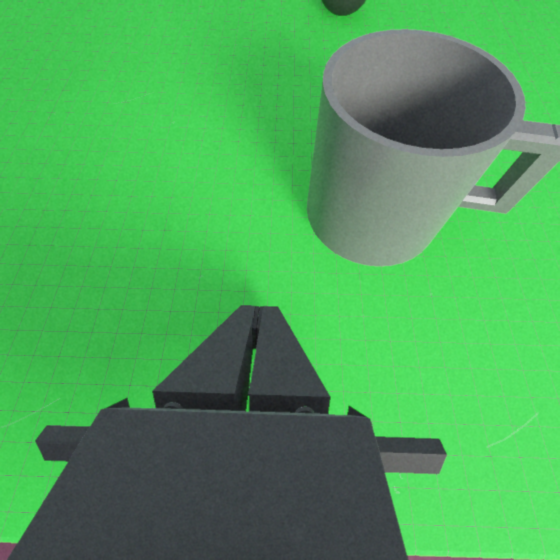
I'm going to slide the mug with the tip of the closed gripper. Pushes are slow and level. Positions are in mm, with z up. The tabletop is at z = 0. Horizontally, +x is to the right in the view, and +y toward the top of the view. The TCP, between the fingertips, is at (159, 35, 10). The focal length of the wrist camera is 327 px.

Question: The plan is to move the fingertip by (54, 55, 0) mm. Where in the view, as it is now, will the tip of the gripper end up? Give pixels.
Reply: (361, 222)

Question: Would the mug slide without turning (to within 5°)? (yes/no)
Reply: yes
